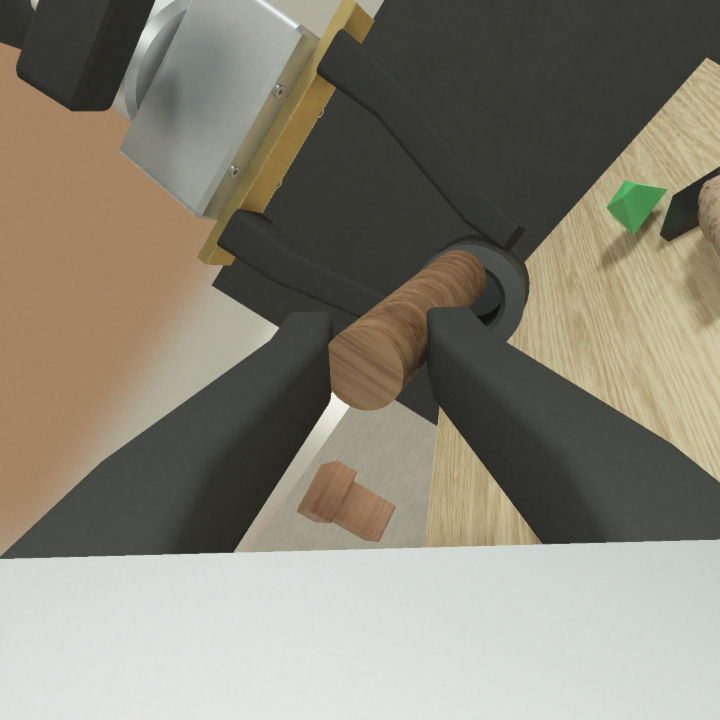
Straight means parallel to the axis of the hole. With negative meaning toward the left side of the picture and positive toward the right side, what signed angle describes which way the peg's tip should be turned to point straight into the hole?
-7°

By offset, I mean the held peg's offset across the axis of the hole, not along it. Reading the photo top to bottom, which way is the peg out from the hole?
Toward the top

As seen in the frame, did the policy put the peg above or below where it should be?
Above

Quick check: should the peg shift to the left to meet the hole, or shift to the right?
It should shift to the right.

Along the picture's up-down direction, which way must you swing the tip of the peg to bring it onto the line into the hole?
Downward
